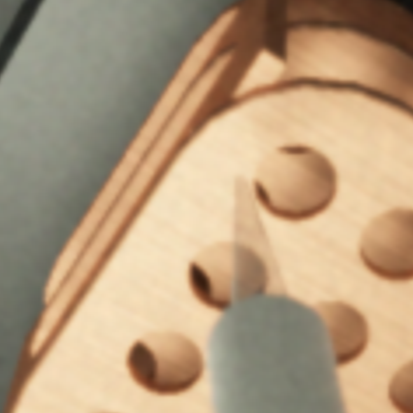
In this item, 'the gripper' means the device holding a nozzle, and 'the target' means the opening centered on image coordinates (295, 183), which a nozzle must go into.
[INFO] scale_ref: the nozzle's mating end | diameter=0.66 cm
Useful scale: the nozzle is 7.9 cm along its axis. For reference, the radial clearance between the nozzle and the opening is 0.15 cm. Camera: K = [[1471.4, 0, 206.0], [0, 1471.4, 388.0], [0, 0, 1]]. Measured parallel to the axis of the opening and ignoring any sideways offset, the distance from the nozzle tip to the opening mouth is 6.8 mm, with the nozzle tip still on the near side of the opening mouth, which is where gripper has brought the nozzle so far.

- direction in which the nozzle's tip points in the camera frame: [-0.05, -0.55, 0.83]
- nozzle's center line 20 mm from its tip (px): (255, 270)
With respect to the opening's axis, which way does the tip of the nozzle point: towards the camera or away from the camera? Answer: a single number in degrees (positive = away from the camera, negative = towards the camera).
1
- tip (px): (240, 180)
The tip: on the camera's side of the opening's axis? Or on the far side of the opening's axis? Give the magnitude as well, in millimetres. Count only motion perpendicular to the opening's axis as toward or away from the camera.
3 mm to the camera's side
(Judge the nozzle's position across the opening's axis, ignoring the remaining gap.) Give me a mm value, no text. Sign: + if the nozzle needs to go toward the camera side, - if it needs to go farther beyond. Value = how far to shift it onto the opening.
-3
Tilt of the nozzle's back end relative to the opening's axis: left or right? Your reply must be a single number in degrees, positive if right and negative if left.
6
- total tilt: 6°
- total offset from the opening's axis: 7 mm
